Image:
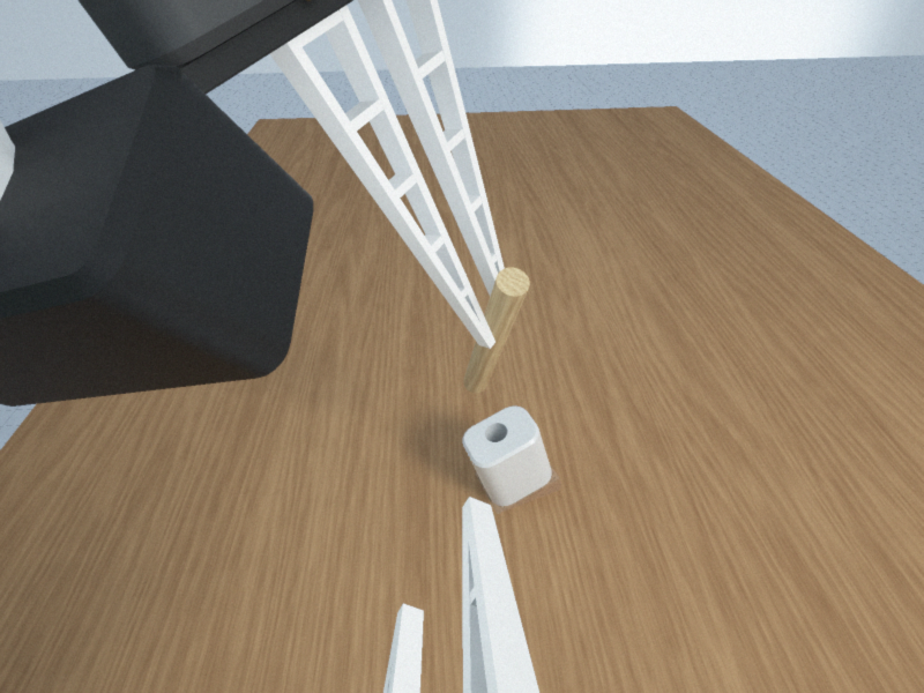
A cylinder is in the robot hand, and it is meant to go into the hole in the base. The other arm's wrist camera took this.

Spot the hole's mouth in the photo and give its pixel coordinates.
x=496, y=432
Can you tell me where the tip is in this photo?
x=475, y=382
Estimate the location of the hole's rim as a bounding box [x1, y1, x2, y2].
[485, 422, 507, 442]
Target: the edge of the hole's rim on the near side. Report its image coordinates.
x=499, y=441
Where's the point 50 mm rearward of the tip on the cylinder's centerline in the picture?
x=494, y=331
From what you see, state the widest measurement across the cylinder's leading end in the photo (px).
24 px
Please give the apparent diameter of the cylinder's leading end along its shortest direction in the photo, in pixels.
22 px
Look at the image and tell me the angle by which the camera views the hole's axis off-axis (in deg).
37 degrees
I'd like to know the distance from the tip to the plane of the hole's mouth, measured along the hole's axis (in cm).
4.3 cm
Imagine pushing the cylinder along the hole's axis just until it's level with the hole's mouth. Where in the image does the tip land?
x=496, y=434
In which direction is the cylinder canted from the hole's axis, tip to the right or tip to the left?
Left
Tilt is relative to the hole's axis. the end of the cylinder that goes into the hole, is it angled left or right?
left
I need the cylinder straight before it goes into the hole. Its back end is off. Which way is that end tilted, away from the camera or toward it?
Toward the camera.
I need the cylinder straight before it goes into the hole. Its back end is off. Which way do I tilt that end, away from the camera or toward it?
Away from the camera.
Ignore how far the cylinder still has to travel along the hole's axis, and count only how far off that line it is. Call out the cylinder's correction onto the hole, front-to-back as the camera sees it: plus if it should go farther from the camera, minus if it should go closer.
+1 mm
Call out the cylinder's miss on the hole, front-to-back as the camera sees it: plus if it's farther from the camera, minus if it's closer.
-1 mm
